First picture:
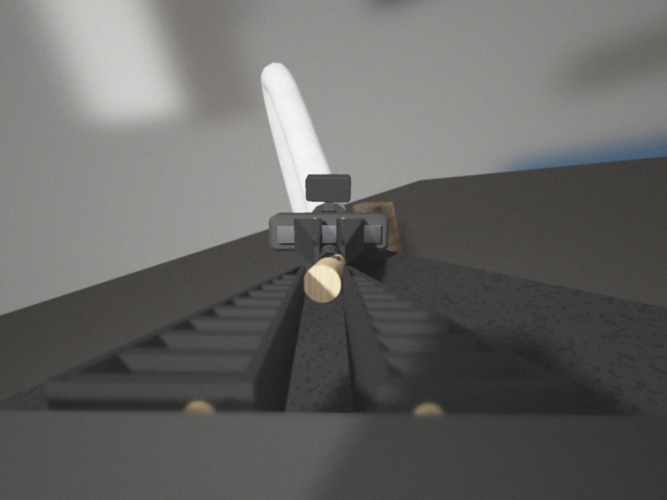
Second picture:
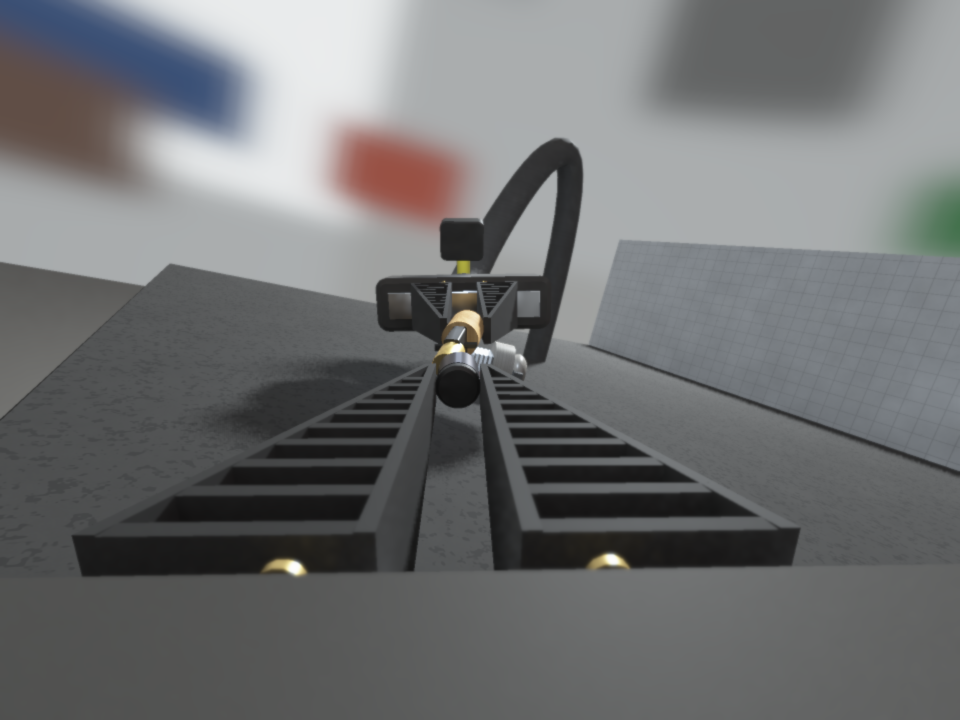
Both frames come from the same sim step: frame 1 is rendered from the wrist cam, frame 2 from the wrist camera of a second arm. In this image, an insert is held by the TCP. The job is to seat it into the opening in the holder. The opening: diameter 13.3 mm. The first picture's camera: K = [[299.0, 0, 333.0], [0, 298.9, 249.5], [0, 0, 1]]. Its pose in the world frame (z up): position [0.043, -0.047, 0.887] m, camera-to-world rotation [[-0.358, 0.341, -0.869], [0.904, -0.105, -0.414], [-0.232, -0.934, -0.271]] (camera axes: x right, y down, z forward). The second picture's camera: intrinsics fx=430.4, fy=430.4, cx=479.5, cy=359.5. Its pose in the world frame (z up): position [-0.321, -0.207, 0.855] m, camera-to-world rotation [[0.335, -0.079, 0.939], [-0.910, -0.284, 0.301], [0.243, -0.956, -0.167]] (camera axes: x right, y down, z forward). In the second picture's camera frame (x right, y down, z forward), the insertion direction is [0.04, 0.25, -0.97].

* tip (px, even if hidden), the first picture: (337, 262)
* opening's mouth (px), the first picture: (329, 261)
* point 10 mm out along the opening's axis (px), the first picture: (329, 264)
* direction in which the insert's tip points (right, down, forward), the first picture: [0.14, -0.13, 0.98]
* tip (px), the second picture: (444, 366)
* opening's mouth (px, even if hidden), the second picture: (458, 370)
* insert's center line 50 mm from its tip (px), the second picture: (462, 335)
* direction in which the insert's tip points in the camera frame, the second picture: [-0.12, 0.32, -0.94]
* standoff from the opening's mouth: 5 mm
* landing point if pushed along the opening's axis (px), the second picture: (444, 369)
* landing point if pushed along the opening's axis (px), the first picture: (337, 260)

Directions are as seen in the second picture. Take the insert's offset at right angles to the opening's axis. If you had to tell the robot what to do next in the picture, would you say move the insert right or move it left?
I'd say move it right.

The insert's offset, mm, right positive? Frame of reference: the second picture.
-6 mm

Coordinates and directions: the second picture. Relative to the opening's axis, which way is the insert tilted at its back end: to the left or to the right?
right

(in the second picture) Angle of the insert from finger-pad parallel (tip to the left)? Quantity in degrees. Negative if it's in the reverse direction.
+9

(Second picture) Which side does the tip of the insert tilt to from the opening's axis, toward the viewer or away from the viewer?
away

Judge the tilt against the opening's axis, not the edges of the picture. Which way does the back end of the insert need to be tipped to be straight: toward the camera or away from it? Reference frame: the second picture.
The back end needs to be tipped away from the camera.

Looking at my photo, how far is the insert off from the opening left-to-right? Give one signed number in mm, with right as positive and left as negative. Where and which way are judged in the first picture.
+6 mm

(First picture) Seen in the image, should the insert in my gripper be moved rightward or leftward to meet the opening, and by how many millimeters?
Leftward, 6 mm
